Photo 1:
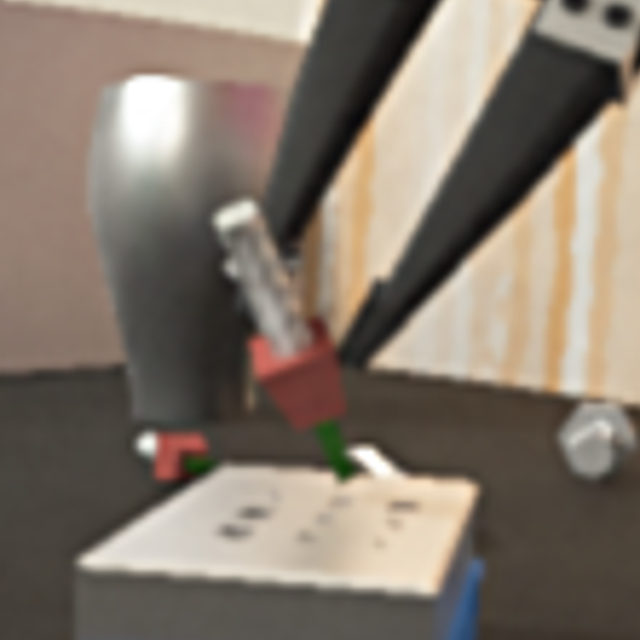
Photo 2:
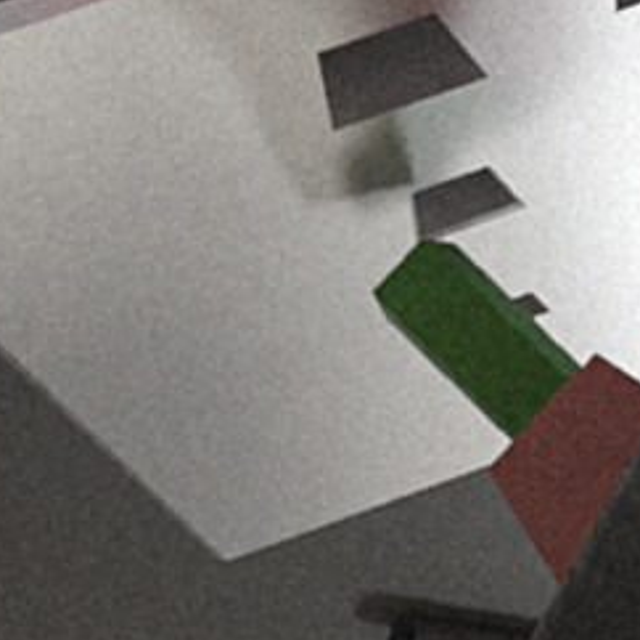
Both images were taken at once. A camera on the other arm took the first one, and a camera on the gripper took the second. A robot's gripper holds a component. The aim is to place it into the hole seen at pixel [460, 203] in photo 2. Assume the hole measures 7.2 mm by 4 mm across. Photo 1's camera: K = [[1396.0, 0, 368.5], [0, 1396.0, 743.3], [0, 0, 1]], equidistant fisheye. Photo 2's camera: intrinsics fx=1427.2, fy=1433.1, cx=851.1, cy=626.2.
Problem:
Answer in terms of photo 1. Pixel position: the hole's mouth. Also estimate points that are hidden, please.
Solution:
(339, 501)

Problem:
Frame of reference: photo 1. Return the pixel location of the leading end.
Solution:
(346, 473)

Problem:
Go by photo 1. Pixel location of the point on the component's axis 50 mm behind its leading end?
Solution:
(243, 232)

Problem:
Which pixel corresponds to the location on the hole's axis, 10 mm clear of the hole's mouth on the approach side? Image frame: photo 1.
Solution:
(342, 445)

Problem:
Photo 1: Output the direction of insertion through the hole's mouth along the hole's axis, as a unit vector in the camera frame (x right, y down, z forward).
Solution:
[-0.05, 0.94, 0.35]

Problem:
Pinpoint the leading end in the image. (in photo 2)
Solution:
(407, 271)

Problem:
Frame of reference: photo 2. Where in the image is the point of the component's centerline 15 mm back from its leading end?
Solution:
(568, 428)

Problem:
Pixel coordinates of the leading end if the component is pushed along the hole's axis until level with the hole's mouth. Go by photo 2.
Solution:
(393, 224)

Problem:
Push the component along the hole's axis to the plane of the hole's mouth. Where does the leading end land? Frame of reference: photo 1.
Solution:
(344, 497)

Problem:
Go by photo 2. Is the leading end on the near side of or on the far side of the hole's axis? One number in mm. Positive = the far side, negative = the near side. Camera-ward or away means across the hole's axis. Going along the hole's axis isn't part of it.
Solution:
0.4

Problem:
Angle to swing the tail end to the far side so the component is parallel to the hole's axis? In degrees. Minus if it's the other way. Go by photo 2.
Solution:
-16

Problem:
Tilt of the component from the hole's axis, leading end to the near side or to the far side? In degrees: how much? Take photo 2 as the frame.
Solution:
near side, 16°

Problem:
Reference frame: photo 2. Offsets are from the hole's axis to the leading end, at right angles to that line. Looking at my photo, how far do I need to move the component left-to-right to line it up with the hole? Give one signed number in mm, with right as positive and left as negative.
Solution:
+4.6 mm

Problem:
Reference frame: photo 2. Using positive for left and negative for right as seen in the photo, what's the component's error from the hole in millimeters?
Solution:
+4.6 mm

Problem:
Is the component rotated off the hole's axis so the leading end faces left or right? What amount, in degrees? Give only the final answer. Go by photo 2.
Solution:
left, 27°

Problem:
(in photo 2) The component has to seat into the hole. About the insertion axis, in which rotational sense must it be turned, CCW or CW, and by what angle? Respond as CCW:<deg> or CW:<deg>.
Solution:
CW:13

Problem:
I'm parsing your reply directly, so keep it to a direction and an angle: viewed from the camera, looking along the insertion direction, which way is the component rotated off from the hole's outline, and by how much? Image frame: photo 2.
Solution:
counterclockwise 13°

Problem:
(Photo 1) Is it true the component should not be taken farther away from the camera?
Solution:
Yes
